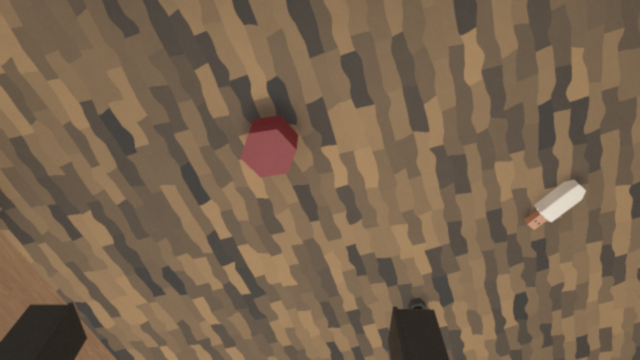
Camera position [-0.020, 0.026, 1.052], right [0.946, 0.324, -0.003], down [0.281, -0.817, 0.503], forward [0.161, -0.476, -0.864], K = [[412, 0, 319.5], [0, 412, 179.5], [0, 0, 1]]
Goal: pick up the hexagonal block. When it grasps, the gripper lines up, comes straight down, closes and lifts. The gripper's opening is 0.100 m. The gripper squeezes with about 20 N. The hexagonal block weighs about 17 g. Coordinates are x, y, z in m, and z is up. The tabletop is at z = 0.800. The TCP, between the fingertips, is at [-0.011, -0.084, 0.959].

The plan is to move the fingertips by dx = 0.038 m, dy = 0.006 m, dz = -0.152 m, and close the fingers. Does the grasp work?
No

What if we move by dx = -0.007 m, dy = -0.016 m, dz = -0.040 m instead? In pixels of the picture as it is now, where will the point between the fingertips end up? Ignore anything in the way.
[228, 267]

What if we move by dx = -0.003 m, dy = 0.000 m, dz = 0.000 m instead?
[227, 320]

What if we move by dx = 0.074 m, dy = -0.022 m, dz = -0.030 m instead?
[401, 338]

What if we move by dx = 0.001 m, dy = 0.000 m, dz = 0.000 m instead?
[240, 323]

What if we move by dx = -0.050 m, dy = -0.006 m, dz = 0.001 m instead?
[70, 301]

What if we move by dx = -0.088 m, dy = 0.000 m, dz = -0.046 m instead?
[33, 175]

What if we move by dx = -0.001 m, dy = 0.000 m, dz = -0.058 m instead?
[256, 216]
